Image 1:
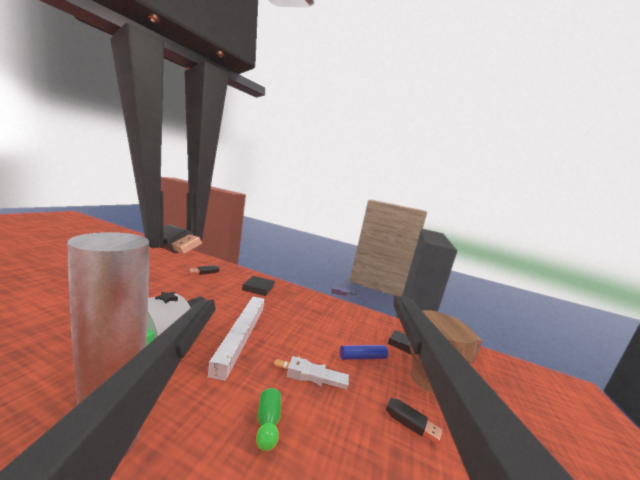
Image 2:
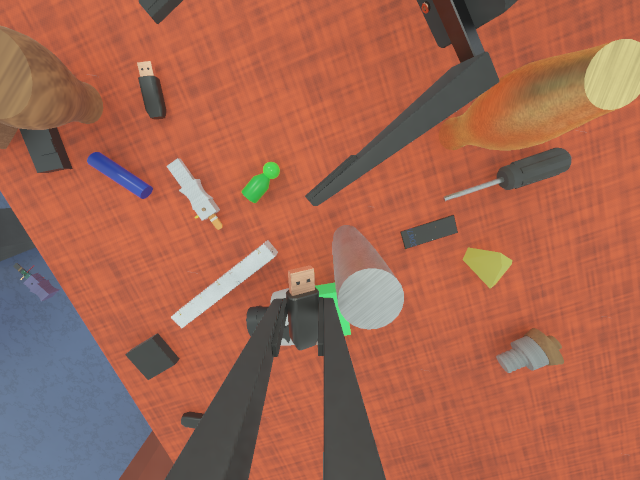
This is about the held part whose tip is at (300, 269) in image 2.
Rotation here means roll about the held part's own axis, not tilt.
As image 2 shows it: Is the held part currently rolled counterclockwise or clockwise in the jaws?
Counterclockwise

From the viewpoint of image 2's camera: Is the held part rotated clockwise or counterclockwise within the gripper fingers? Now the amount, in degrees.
Counterclockwise, 26°

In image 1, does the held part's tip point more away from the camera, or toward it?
Toward

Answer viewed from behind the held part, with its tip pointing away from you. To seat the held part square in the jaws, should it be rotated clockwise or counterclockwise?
Counterclockwise
